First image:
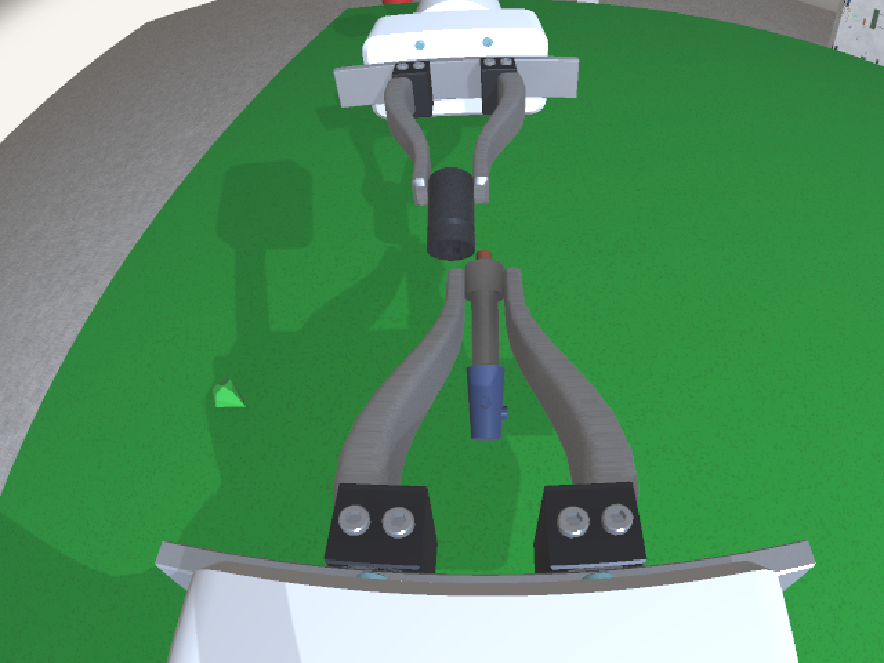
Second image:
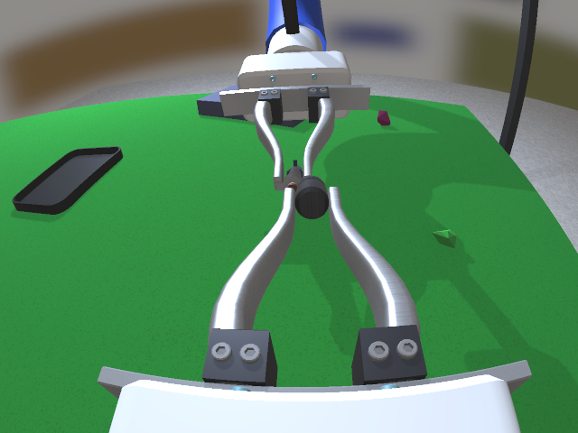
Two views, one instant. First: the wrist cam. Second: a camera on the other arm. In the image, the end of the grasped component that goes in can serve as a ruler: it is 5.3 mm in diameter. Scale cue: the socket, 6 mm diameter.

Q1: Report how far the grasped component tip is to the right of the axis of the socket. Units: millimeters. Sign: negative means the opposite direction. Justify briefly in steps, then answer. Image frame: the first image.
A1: Tip at (483, 253), socket at (450, 250)
Gap along the axis ≈ 1.6 mm
Pushed straight in, it lands at (483, 249)
Its miss has a component of 32.7 px to the right
Scale that way ≈ 2.98 px/mm
Offset = 32.7 / 2.98 = 11.0 mm
Answer: 11.0
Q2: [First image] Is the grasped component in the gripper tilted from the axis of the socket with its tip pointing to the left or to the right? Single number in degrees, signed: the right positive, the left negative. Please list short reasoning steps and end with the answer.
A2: Tip at (483, 253)
50 mm back along its center line: (485, 403)
If it were straight, that would be at (485, 403)
The difference has a component of 0.0 px to the right
At about 3.29 px/mm, that's 0.0 / 3.29 = 0.0 mm
Its back end leans asin(0.0 / 50) = 0° that way
Answer: 0
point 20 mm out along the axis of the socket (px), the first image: (450, 306)
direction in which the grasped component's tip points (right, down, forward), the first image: [0.01, -0.96, 0.28]
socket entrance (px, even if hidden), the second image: (311, 189)
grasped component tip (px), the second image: (292, 188)
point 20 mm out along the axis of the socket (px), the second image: (311, 182)
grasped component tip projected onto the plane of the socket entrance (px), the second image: (292, 189)
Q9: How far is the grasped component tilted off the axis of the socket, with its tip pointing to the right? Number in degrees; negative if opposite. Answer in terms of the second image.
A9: 0
